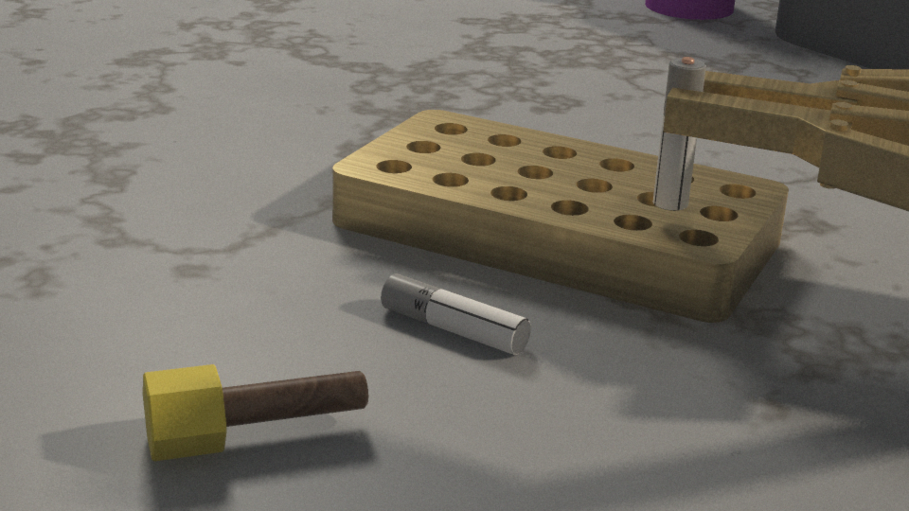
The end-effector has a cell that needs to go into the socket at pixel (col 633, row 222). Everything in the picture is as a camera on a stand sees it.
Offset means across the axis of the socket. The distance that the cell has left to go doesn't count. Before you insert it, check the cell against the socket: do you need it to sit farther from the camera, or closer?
Closer
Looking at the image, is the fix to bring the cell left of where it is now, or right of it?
The fix is to bring it left.
